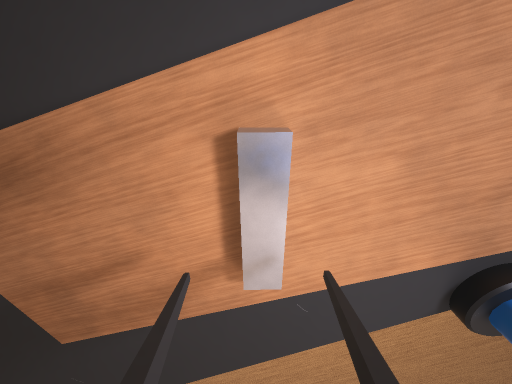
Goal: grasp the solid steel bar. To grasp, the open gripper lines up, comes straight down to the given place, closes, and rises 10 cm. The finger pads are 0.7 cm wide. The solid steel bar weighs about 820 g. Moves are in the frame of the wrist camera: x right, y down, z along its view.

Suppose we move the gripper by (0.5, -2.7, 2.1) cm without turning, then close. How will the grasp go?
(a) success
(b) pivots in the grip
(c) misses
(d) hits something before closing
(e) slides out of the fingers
c

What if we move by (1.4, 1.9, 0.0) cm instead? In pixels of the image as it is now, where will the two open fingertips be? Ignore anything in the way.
(210, 304) and (344, 301)

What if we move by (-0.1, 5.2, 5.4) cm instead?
(207, 307) and (303, 306)

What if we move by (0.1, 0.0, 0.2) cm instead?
(192, 274) and (324, 272)

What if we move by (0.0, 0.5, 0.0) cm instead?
(189, 283) and (323, 281)

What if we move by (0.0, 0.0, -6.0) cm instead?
(137, 342) and (377, 338)

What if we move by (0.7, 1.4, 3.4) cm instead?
(211, 276) and (318, 274)
